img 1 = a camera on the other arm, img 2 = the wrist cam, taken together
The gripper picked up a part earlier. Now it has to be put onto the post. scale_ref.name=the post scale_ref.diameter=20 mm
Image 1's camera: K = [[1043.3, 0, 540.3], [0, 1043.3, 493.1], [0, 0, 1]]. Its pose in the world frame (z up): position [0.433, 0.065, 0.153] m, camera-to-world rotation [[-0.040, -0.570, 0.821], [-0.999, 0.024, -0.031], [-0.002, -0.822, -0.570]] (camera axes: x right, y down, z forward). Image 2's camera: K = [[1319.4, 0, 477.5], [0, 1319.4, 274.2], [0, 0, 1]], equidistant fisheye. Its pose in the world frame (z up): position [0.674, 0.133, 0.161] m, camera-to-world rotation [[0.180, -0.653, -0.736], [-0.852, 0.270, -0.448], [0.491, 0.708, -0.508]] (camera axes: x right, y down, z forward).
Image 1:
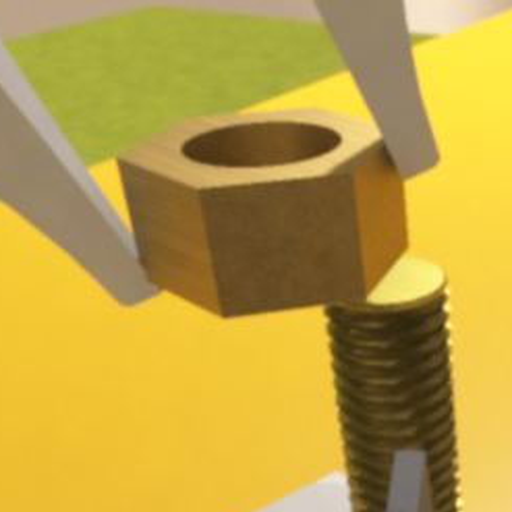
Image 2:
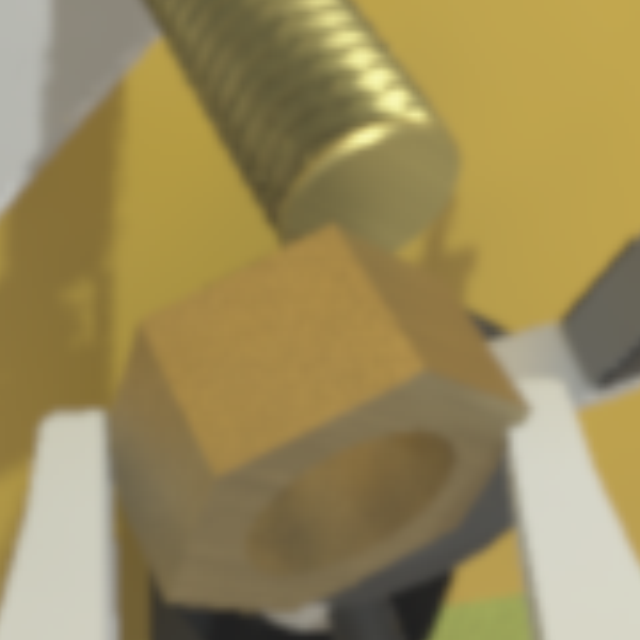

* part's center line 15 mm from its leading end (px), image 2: (341, 488)
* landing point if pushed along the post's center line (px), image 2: (243, 311)
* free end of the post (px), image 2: (375, 202)
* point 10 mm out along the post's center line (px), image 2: (425, 277)
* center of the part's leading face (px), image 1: (281, 264)
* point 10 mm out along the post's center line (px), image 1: (378, 215)
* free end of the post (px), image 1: (384, 278)
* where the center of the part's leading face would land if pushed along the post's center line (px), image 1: (287, 309)
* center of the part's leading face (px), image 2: (271, 363)

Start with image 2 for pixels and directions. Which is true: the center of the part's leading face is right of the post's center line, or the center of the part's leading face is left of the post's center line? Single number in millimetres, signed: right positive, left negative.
-16.3

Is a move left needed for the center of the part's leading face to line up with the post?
no

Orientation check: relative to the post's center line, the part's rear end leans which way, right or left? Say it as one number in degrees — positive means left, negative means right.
0

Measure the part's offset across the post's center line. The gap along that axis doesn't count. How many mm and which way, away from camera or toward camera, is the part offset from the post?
4.1 mm away from the camera.

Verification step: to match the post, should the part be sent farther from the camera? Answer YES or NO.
NO

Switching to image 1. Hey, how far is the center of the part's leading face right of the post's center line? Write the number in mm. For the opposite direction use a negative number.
-14.7

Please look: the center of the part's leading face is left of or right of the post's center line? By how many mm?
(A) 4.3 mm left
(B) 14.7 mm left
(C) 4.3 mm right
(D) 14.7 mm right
B
